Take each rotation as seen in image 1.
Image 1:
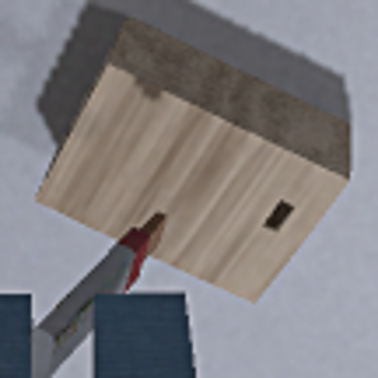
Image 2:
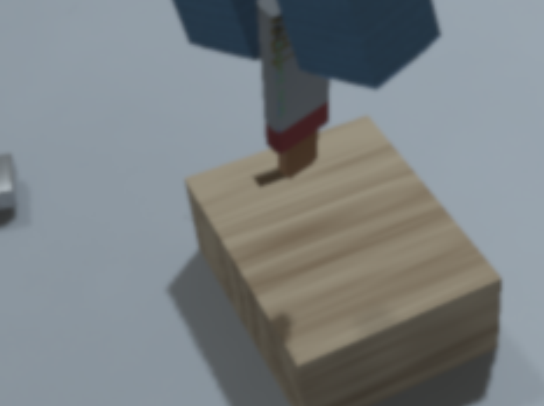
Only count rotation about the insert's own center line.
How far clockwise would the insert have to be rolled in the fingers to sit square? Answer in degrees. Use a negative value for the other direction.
-12.3
